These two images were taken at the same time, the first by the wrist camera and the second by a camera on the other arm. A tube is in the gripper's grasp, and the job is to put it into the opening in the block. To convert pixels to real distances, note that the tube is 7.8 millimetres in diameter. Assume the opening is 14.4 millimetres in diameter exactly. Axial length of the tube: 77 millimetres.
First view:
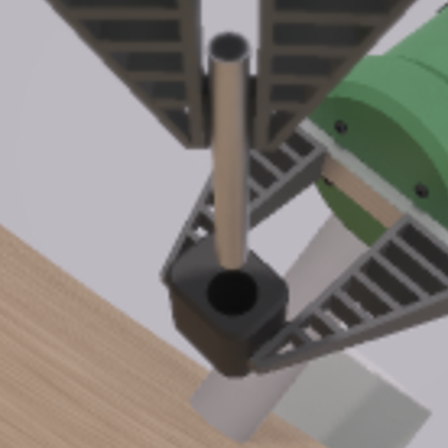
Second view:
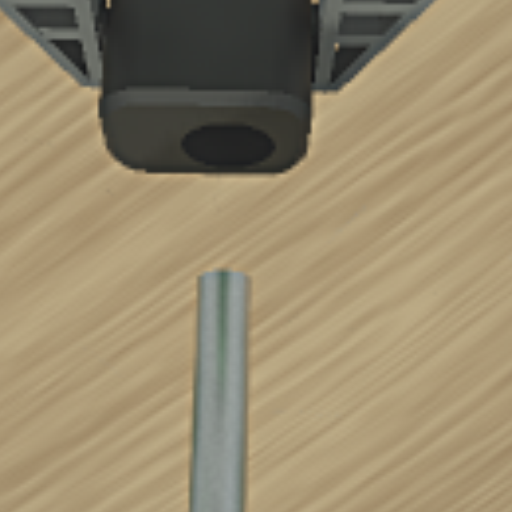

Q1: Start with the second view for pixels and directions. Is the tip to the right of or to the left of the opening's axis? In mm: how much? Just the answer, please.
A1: 0.0 mm

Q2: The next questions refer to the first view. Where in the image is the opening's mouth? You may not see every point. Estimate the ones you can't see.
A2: (232, 292)

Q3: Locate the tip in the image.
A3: (232, 255)

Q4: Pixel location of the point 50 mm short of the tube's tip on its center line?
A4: (230, 138)

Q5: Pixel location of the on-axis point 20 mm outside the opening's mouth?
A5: (232, 258)

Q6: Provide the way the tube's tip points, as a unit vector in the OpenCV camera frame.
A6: [0.01, 0.58, 0.82]

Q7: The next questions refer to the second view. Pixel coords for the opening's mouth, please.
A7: (228, 146)

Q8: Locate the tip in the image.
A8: (224, 279)

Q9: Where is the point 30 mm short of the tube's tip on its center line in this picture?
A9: (218, 487)

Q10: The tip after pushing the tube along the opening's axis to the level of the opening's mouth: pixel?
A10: (228, 146)

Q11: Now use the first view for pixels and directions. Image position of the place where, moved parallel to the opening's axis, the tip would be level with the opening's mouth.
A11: (232, 292)
